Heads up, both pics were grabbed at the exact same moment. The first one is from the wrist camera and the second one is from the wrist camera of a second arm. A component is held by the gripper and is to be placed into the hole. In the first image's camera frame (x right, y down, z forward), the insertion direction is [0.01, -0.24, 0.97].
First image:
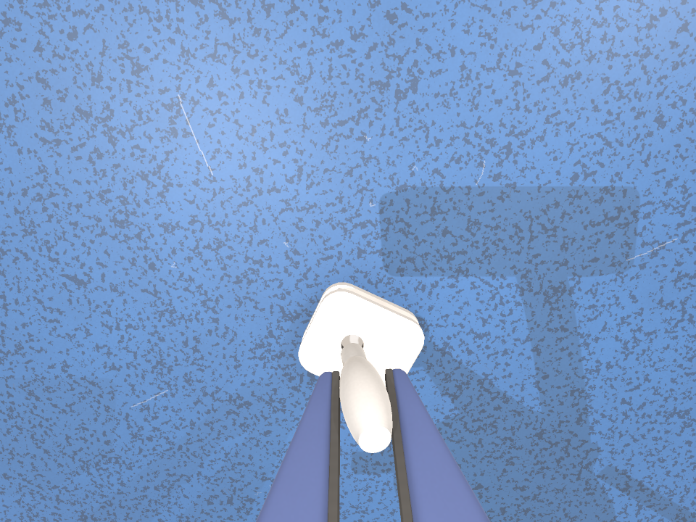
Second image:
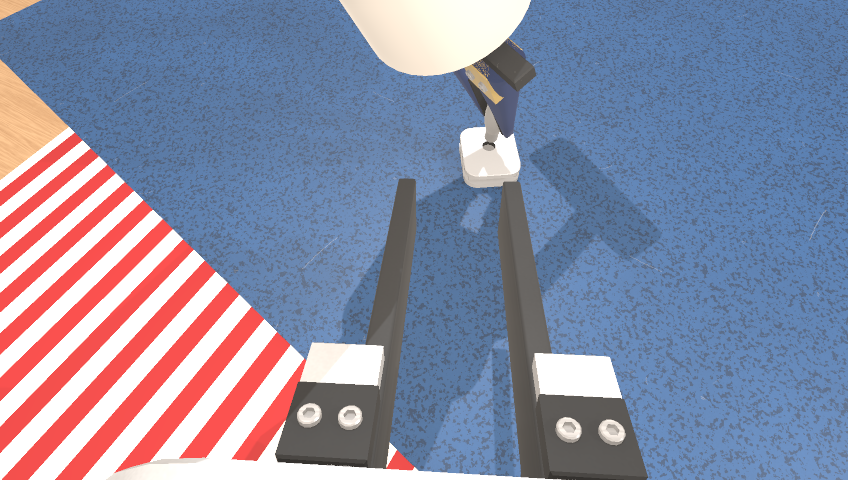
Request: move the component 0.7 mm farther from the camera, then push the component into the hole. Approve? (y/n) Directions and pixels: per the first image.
No. Tilt the component's tail end 8° left and 3° closer to the camera, pivoting on its tip. Then make that move, and guide it straight in.
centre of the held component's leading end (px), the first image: (352, 352)
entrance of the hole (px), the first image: (352, 345)
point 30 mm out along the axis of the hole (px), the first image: (352, 407)
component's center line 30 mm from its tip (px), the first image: (371, 427)
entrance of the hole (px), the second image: (488, 145)
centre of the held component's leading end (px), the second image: (491, 137)
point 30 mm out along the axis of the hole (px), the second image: (494, 105)
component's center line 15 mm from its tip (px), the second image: (495, 120)
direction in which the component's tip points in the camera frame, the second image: [-0.01, 0.40, 0.92]
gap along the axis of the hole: 6.3 mm
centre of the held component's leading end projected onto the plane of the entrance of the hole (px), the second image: (489, 145)
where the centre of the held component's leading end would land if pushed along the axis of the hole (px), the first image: (352, 342)
